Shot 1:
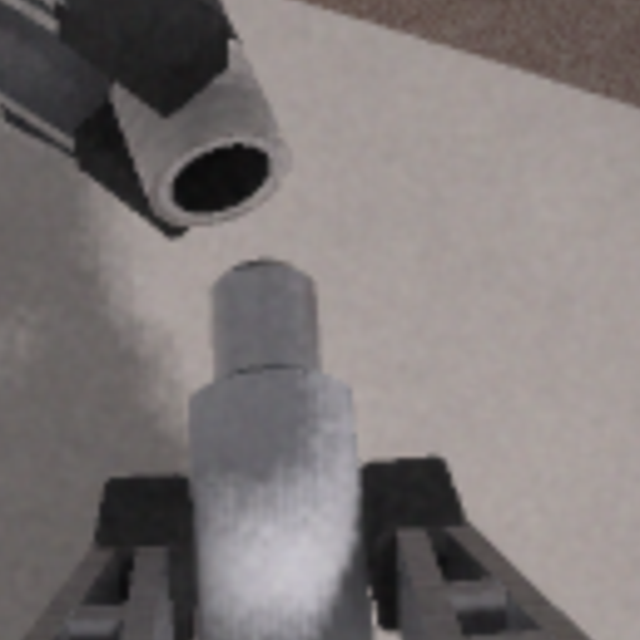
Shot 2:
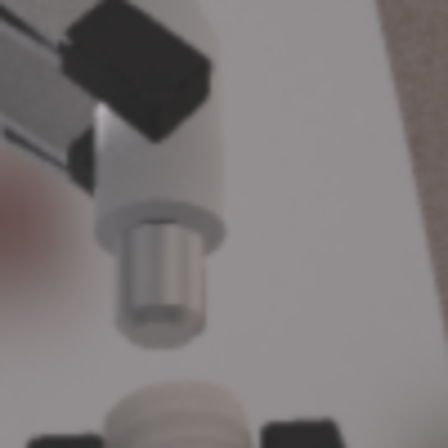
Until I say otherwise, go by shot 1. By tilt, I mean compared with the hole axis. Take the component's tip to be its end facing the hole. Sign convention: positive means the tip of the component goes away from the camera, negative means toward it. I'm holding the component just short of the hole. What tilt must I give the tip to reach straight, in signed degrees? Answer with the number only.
4

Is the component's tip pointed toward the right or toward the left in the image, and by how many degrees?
Toward the right, 17°

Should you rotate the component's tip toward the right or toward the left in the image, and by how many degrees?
Toward the left, 17°

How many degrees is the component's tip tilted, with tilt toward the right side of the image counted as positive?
17°
